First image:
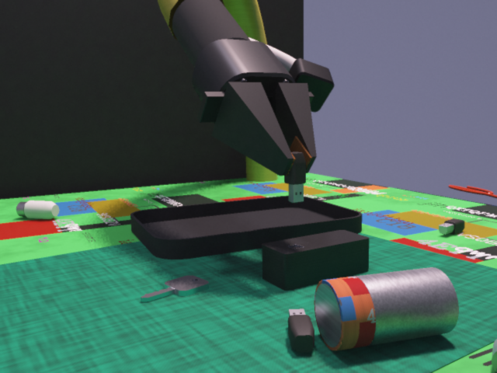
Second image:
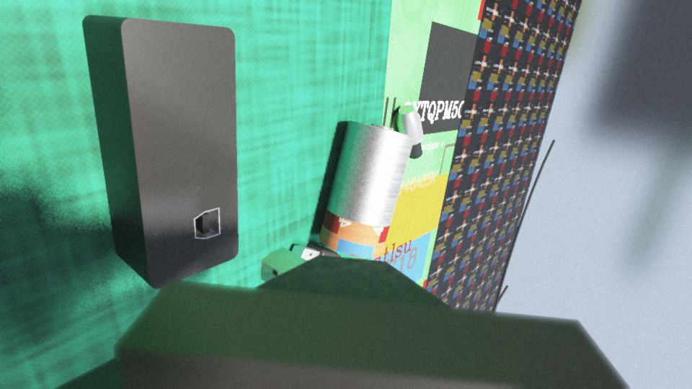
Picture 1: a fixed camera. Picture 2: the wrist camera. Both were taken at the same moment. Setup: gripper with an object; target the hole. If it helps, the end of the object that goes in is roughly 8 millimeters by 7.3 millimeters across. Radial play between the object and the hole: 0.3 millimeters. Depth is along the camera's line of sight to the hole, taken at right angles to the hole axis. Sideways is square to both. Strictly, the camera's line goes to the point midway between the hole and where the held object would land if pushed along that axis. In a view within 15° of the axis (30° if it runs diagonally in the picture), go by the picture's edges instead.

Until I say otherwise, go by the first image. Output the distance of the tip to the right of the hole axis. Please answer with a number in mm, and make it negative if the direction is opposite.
0.1
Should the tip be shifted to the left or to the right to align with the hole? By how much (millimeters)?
0.1 mm left
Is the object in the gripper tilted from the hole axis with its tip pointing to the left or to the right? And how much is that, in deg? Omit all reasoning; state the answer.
0 degrees
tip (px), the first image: [295, 201]
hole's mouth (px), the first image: [295, 246]
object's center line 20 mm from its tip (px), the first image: [294, 170]
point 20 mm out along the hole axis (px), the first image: [295, 217]
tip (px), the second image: [271, 264]
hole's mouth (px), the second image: [207, 224]
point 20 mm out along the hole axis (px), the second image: [246, 249]
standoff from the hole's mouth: 30.6 mm
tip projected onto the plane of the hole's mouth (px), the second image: [207, 224]
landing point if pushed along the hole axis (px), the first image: [295, 246]
